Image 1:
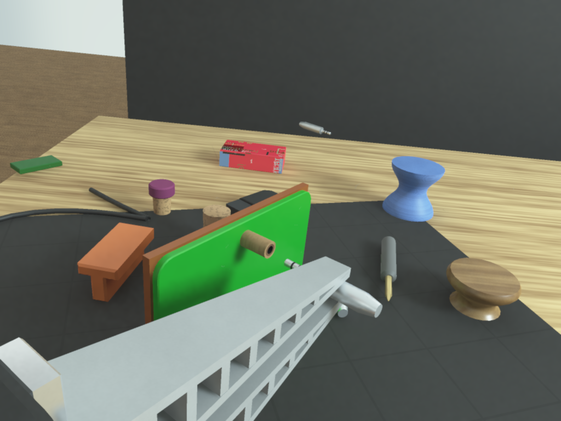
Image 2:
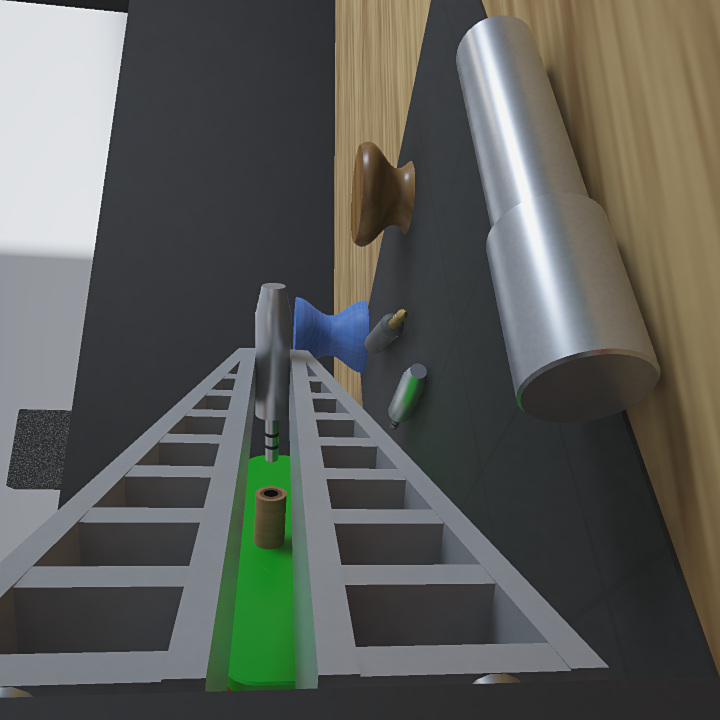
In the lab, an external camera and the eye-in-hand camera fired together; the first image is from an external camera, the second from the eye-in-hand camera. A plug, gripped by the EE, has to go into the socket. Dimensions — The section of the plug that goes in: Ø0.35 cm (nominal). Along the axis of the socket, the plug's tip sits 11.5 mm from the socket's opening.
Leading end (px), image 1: (285, 261)
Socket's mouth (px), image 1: (270, 249)
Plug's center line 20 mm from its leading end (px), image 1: (321, 280)
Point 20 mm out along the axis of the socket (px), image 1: (305, 266)
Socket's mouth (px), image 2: (271, 493)
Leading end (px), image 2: (271, 460)
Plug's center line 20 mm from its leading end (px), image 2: (272, 392)
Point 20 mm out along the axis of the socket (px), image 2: (273, 426)
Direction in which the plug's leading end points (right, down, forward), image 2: [-0.06, 0.93, 0.36]
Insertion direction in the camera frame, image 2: [-0.07, 0.96, 0.28]
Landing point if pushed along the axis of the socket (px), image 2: (270, 499)
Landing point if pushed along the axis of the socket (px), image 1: (265, 252)

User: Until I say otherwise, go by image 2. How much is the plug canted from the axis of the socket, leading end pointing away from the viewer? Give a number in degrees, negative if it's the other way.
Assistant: 5

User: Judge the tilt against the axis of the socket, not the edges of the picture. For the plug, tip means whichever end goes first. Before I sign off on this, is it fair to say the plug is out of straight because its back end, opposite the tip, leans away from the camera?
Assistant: No

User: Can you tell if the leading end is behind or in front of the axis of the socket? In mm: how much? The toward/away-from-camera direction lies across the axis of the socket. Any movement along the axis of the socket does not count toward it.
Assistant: 3.2 mm in front

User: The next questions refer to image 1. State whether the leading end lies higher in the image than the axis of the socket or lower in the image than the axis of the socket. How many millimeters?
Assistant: 1.8 mm lower

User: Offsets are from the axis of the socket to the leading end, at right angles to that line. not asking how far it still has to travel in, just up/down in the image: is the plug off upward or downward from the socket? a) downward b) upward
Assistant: a

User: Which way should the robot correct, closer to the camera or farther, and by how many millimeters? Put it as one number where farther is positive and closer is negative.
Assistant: +2.7 mm

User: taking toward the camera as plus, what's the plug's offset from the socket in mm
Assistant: +2.7 mm
